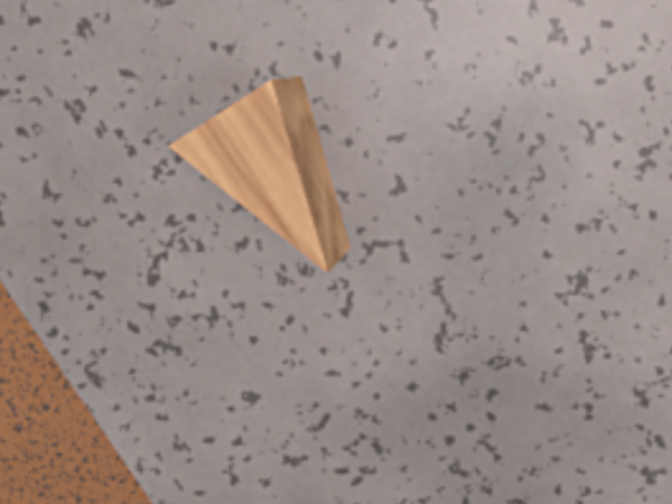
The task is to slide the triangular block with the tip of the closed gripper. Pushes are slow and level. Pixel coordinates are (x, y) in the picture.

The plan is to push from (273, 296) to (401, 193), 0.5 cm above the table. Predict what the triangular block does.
It slides, and turns counterclockwise by about 50° (seen from above).
